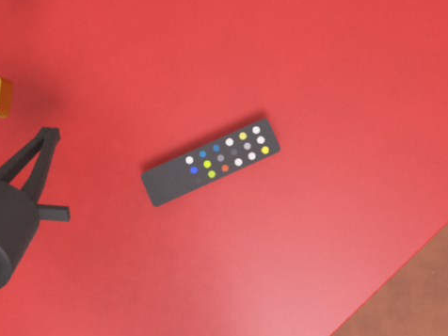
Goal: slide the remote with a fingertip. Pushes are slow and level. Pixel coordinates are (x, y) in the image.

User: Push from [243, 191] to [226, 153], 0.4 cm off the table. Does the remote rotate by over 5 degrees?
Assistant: Yes
